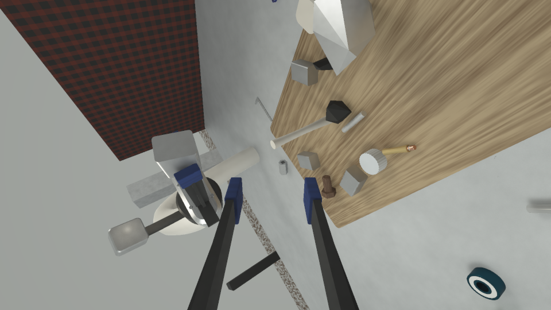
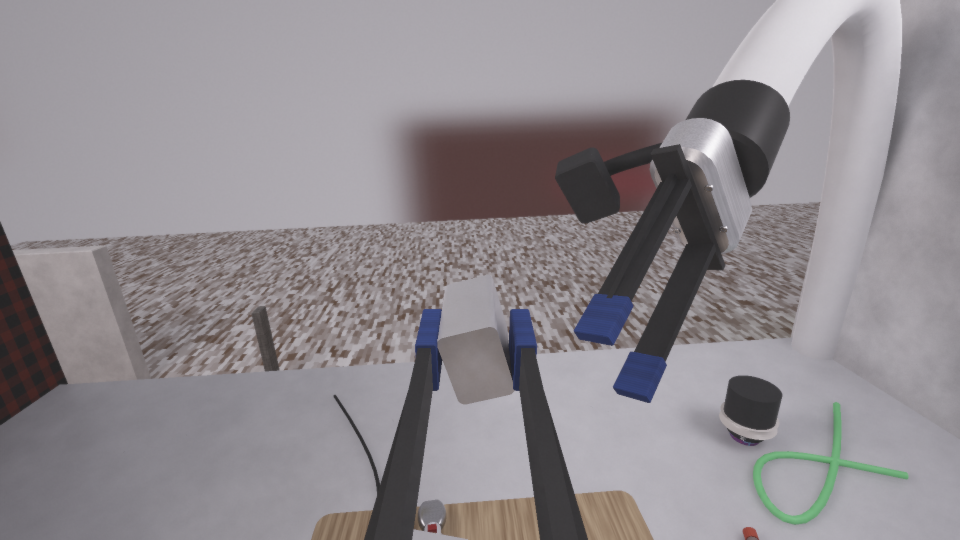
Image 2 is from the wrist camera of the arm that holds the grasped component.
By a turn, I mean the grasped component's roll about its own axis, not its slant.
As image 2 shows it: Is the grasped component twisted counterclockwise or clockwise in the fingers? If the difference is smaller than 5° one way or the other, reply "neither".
Counterclockwise
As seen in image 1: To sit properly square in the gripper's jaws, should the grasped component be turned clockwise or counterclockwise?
Counterclockwise
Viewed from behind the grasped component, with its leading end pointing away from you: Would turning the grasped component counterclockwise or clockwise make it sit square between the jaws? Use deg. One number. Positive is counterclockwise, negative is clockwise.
-16
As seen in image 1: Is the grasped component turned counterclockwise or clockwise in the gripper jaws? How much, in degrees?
16° clockwise
